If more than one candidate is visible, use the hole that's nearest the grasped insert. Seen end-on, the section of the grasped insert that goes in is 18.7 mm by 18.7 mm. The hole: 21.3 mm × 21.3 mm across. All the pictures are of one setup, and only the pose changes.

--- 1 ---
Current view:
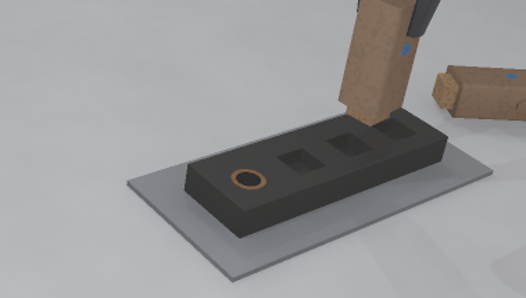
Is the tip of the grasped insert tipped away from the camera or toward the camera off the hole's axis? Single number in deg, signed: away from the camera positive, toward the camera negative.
0

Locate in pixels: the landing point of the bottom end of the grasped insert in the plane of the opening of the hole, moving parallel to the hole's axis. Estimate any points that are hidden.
(359,146)

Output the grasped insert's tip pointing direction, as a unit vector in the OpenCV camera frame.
[-0.12, 0.87, 0.49]

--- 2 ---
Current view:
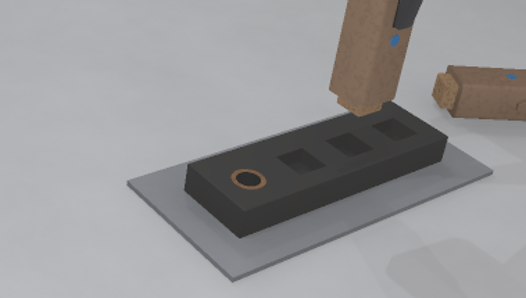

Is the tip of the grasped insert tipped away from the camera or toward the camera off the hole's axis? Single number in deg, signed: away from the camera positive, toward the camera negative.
0

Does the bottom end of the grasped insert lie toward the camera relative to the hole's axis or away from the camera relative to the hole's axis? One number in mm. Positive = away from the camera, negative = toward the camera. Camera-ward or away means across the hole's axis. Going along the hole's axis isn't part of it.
0.0

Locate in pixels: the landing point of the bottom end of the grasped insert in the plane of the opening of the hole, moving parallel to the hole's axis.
(349,144)

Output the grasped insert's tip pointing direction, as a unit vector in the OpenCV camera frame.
[-0.12, 0.87, 0.49]

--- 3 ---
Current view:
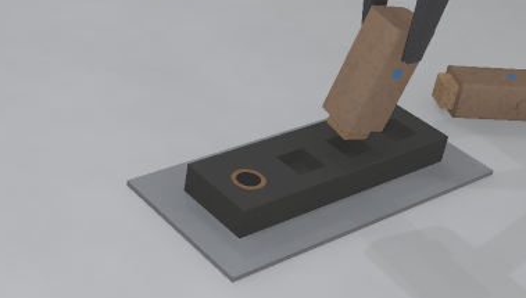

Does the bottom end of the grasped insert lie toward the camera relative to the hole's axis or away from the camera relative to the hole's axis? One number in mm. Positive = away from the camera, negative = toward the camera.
+1.3

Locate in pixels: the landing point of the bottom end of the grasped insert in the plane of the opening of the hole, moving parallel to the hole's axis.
(343,142)

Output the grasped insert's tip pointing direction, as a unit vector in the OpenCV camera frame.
[-0.34, 0.82, 0.47]

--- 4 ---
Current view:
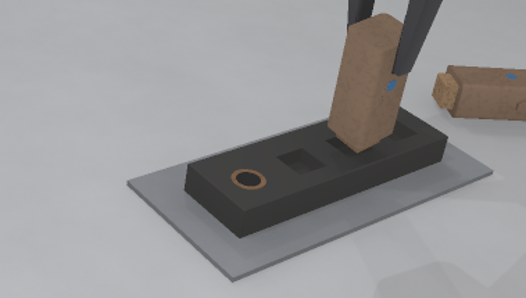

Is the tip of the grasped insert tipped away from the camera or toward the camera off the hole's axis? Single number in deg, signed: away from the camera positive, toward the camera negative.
+9

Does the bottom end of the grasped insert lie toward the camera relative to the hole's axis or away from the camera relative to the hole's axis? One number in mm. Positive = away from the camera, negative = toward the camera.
-0.4

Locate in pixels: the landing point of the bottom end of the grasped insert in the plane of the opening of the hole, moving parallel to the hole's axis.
(355,146)

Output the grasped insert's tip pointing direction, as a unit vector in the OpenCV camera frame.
[-0.08, 0.79, 0.61]

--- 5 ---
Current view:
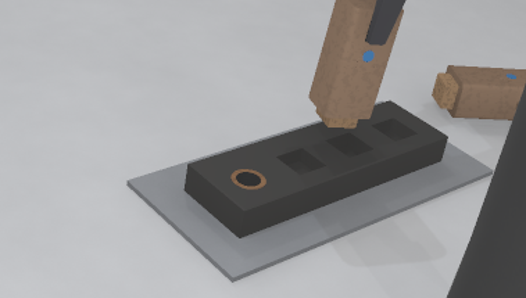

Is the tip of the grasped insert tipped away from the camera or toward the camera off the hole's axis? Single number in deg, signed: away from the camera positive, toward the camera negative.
-3

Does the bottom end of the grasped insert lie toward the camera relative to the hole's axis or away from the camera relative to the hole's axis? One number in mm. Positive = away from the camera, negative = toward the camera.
+3.5

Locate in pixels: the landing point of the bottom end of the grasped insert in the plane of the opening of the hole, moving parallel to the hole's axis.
(331,137)

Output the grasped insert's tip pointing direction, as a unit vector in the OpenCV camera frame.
[-0.19, 0.87, 0.44]
